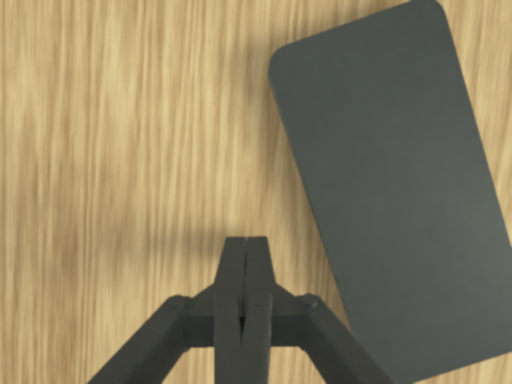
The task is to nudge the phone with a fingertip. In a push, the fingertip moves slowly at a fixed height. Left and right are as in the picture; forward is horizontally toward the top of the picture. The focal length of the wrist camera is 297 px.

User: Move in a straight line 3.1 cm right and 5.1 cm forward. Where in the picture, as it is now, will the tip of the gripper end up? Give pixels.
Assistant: (320, 129)

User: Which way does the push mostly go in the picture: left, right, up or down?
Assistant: up

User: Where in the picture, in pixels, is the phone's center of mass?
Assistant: (400, 202)

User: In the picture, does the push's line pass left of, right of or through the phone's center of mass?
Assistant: Left of it

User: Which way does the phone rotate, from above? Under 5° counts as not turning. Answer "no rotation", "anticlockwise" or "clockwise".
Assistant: clockwise
